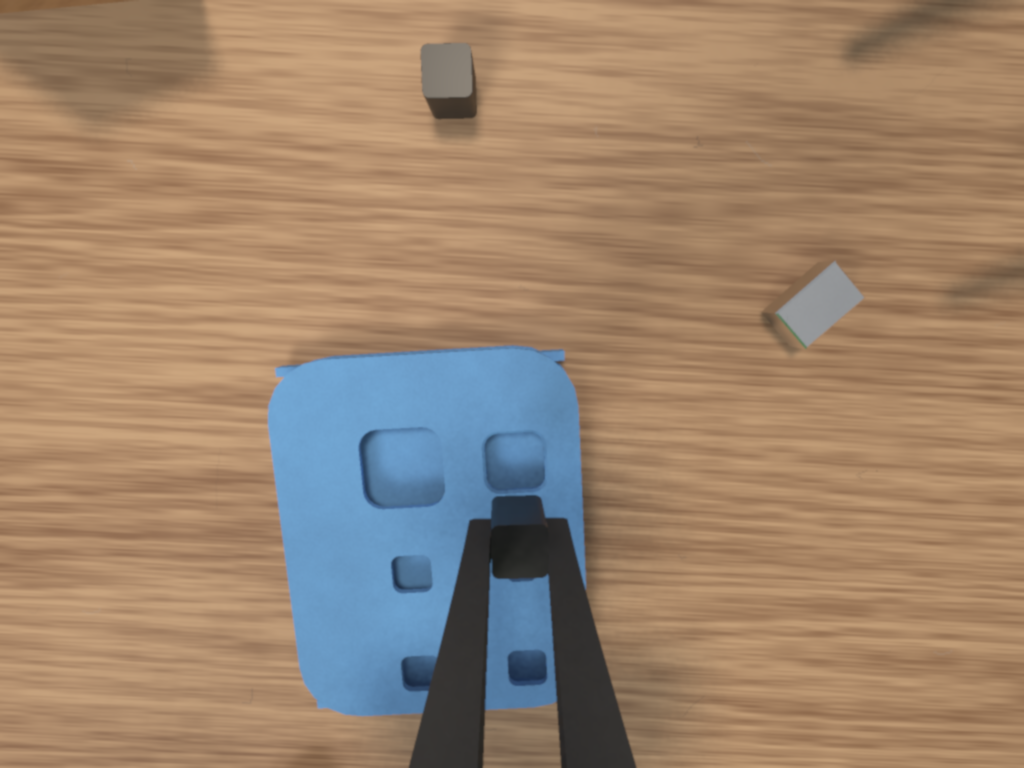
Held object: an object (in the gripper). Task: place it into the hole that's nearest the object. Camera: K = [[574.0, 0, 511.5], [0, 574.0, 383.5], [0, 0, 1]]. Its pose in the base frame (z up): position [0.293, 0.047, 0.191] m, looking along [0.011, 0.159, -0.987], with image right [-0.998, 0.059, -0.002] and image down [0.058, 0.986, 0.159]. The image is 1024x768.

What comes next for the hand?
Turn the object 2° counterclockwise, as seen from its back end. Move the object 8.0 mm toward the camera. Then push it straight in.
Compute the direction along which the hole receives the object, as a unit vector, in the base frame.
[0.00, 0.00, -1.00]
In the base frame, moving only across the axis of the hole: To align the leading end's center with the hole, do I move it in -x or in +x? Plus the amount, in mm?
0.0 mm
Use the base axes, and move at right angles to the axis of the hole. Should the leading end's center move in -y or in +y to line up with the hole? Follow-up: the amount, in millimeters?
-y, 8.0 mm
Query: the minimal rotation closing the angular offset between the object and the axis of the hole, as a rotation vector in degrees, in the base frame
[0, 2, 0]
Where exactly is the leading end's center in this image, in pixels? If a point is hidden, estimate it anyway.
(517, 519)
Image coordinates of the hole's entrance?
(514, 462)
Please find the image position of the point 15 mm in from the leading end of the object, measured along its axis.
(519, 542)
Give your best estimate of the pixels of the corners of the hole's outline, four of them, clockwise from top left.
(483, 435), (543, 431), (546, 489), (487, 492)
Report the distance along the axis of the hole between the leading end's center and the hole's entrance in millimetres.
27.7 mm
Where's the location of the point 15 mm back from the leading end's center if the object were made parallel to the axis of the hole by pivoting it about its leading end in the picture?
(517, 542)
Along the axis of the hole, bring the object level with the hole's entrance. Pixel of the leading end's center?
(516, 486)
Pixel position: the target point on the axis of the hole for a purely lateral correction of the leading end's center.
(515, 491)
